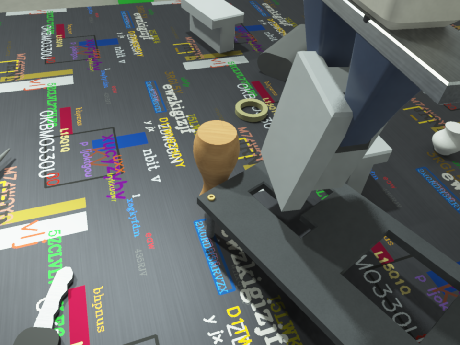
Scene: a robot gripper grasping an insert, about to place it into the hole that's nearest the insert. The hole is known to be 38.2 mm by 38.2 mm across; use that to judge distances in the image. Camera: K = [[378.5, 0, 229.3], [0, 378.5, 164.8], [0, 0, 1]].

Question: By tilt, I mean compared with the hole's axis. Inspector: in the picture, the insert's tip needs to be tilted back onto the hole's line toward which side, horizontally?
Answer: Right
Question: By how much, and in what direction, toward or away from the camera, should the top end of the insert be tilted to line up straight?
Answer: 5.9° away from the camera
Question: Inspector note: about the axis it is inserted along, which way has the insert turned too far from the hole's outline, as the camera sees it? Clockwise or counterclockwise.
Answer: clockwise
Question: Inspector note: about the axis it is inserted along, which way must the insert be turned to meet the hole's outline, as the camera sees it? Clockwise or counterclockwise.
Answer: counterclockwise
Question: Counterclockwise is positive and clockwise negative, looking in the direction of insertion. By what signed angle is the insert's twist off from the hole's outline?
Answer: -26.0°
